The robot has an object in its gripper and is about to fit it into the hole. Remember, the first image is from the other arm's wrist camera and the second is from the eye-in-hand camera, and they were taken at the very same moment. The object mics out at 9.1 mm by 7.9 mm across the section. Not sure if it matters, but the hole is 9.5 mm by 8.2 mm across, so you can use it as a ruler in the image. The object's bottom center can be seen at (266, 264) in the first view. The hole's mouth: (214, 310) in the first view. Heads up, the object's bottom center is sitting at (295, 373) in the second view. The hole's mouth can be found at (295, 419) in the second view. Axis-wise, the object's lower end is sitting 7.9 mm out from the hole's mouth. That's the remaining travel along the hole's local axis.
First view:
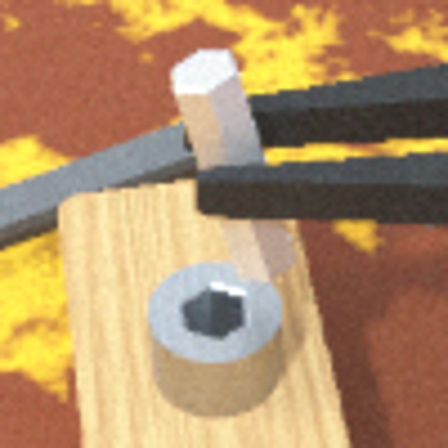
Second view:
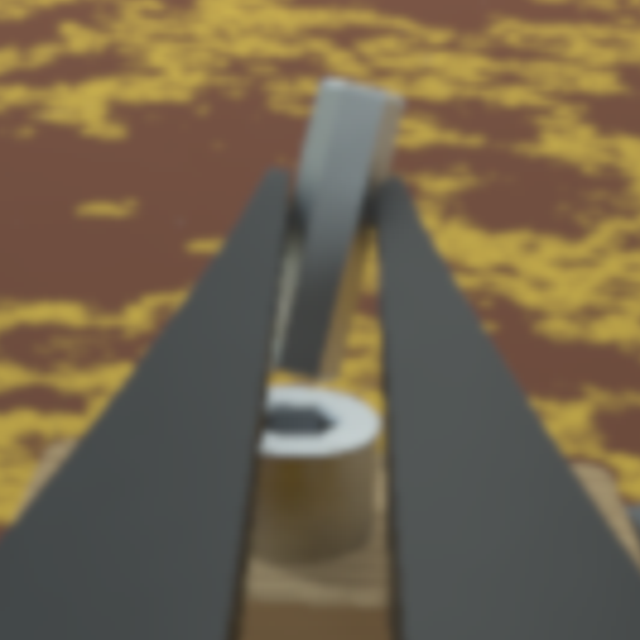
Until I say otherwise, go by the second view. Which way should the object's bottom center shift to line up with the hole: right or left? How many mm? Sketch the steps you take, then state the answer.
Bottom at (295, 373), hole at (295, 419)
Gap along the axis ≈ 7.9 mm
Pushed straight in, it lands at (292, 445)
Its miss has a component of 1.7 px left
Scale that way ≈ 9.43 px/mm
Offset = 1.7 / 9.43 = 0.2 mm
Final answer: 0.2 mm right

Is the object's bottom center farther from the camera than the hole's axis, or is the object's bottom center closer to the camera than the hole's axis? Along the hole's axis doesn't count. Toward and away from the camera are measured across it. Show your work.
The second view: bottom at (295, 373), hole at (295, 419)
The first view: bottom at (266, 264), hole at (214, 310)
Let g be the gap along the axis, d the offset away from the second view's camera, and s the offset to the right in the second view
s ≈ -0.2 mm
In the second view it looks 4.6 mm out along the axis: 0.92 g + 0.39 d = 4.6
In the first view it looks 6.9 mm across the axis (right is positive): -0.99 d - 0.13 s = 6.9
Solving: g = 7.9 mm, d = -6.9 mm
Final answer: Closer

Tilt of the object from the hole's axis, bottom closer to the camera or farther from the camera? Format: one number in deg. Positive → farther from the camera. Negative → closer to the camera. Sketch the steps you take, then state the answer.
If it were straight, the object would be seen about 69° from end-on
It's seen about 82° from end-on
Its top leans 82 - 69 = 13° farther from the camera, so its bottom points closer to the camera
Final answer: -13

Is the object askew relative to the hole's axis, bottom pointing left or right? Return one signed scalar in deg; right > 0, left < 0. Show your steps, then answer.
Bottom at (295, 373)
30 mm back along its center line: (362, 92)
If it were straight, that would be at (306, 89)
The difference has a component of 57.3 px right
At about 9.7 px/mm, that's 57.3 / 9.7 = 5.9 mm
Its top leans asin(5.9 / 30) = 11° that way, so its bottom points left
Final answer: -11

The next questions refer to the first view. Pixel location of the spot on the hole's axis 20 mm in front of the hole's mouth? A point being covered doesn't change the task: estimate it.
(210, 204)

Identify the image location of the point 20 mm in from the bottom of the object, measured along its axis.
(225, 139)

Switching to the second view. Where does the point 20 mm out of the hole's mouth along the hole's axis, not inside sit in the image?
(302, 240)

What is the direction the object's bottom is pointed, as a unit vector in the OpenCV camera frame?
[-0.23, 0.97, -0.11]

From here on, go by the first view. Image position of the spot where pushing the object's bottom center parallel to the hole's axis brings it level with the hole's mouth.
(266, 304)

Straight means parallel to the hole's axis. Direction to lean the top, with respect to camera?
Toward the camera.

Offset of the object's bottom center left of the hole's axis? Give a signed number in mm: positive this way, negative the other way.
-6.9
